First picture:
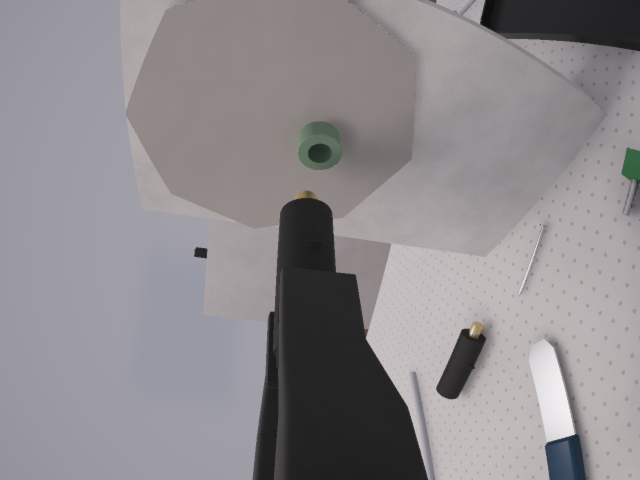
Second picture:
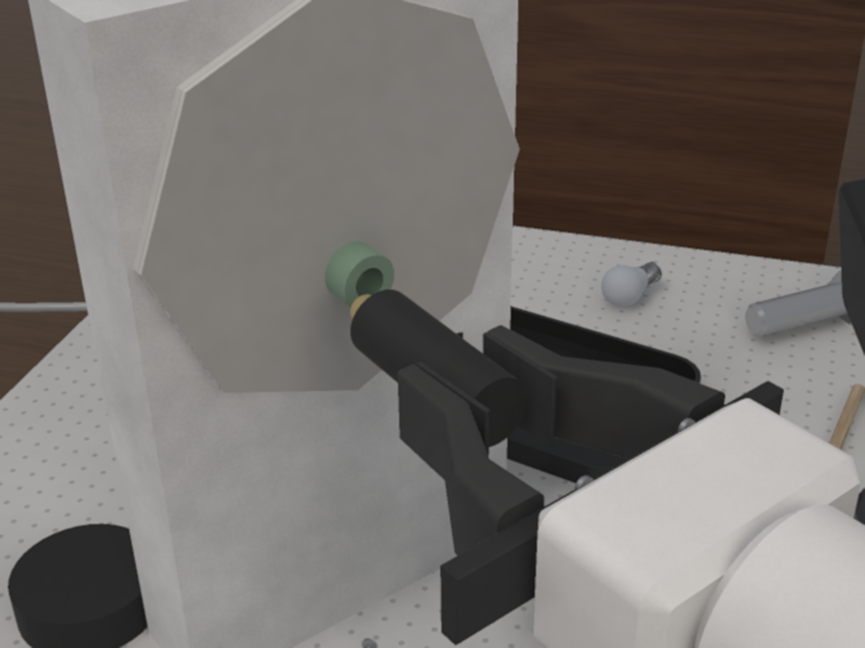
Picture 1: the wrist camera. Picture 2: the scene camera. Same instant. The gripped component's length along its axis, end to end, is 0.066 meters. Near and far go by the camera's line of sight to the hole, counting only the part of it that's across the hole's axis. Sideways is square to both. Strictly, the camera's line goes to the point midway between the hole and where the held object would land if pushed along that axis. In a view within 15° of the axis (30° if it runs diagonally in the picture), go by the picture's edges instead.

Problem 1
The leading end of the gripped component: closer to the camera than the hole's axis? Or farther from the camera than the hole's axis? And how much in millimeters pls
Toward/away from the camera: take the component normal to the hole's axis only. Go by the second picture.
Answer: closer, 11.1 mm

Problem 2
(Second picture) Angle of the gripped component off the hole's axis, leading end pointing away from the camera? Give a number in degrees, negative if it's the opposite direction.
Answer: 1

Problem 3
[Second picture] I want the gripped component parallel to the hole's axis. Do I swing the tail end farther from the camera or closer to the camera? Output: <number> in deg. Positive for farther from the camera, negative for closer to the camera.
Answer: 1

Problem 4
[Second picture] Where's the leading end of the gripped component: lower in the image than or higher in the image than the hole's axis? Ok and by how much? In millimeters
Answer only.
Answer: lower, 7.4 mm

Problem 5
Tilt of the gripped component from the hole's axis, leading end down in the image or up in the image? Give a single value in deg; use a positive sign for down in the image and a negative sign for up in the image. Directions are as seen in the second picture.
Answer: -2

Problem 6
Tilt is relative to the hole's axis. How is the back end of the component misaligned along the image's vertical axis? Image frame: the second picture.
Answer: Tilted down

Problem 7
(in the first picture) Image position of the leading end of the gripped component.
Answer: (306, 197)

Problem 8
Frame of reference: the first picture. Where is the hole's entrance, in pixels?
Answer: (319, 153)

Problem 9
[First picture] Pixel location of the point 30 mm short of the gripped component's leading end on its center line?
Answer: (306, 257)

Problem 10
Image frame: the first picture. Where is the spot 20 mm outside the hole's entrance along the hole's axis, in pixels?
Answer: (321, 184)

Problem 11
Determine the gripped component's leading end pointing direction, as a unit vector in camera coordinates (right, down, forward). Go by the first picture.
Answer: [-0.02, -0.81, 0.59]

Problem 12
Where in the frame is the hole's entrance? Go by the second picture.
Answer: (369, 283)

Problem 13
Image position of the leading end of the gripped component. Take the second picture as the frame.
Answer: (363, 307)

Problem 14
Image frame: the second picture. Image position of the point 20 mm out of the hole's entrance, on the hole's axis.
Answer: (406, 309)

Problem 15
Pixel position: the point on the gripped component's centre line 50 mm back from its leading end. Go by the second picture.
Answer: (460, 384)

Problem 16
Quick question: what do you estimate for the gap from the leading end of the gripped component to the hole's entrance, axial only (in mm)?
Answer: 15.6 mm

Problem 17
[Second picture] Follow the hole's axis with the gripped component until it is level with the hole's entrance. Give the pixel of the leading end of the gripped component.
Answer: (334, 287)

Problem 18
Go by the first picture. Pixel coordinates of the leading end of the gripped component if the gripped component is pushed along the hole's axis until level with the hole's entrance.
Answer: (306, 174)
